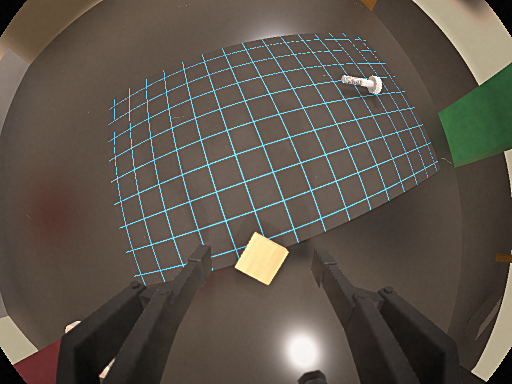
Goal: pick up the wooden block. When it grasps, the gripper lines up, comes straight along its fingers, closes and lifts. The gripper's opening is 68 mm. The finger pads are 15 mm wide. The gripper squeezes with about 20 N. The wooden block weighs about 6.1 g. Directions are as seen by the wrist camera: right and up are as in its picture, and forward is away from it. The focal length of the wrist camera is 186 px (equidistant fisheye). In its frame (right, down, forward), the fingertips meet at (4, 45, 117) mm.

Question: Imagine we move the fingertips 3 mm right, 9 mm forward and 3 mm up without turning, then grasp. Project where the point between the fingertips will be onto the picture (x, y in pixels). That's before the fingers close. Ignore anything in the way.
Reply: (265, 251)

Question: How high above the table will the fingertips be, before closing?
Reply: 9 mm

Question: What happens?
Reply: It's held firmly, and lifts cleanly.
